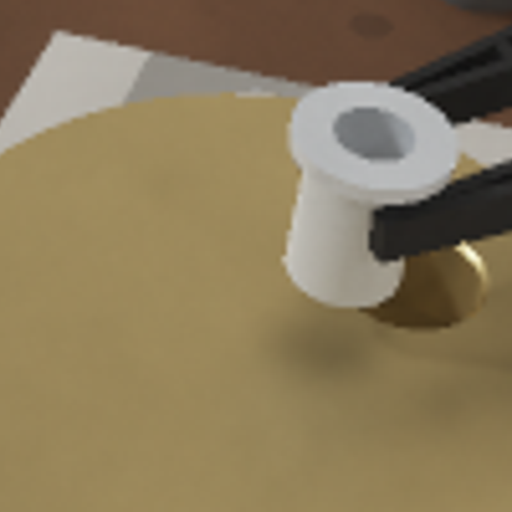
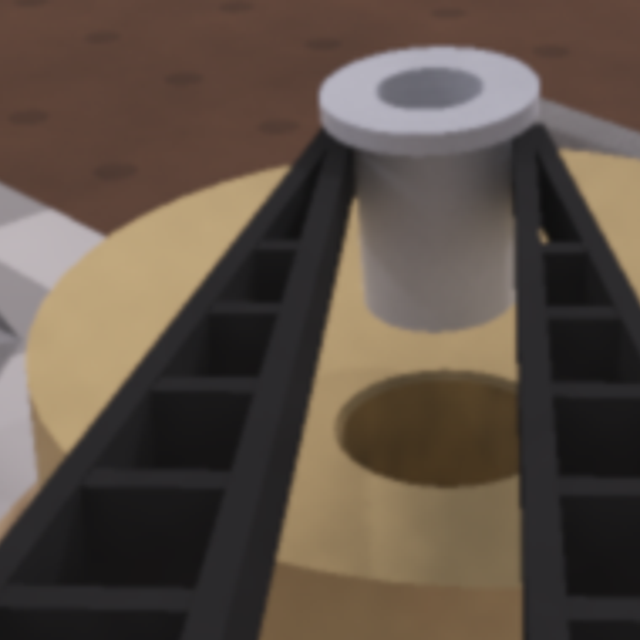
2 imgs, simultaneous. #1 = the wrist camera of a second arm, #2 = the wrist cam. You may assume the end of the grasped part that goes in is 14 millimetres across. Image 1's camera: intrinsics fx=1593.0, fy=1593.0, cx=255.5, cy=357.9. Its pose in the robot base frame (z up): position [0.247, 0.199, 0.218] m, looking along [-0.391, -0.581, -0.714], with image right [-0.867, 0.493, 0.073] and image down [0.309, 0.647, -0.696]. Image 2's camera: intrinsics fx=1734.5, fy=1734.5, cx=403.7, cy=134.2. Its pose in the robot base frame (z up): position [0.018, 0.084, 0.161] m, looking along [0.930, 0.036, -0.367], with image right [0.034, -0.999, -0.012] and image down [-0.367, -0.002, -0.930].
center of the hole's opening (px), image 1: [412, 275]
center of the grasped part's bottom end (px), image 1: [342, 266]
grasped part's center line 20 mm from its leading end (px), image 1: [374, 135]
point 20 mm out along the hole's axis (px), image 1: [437, 150]
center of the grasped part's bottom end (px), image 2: [440, 292]
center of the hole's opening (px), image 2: [446, 425]
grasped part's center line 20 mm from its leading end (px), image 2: [429, 90]
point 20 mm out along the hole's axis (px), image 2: [446, 212]
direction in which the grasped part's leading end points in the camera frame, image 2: [0.06, 0.91, 0.41]
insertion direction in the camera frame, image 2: [0.01, 0.93, 0.37]
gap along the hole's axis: 6.8 mm
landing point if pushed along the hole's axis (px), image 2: [440, 358]
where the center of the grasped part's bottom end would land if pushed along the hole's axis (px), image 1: [336, 307]
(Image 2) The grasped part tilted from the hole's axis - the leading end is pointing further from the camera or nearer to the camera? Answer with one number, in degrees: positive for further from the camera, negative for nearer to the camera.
3
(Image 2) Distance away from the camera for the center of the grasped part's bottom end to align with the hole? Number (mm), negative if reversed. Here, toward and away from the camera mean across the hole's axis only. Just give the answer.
-11.8
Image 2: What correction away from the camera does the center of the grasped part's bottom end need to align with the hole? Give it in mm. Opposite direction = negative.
-11.8
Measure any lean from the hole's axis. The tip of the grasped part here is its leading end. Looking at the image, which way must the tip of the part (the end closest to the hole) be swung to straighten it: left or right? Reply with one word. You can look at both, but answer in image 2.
left
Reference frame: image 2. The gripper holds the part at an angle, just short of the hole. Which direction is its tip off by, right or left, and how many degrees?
Right, 2 degrees
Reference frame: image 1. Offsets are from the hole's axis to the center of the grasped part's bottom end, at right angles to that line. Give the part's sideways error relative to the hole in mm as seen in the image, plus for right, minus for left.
-8.6 mm
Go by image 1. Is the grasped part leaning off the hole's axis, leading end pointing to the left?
yes
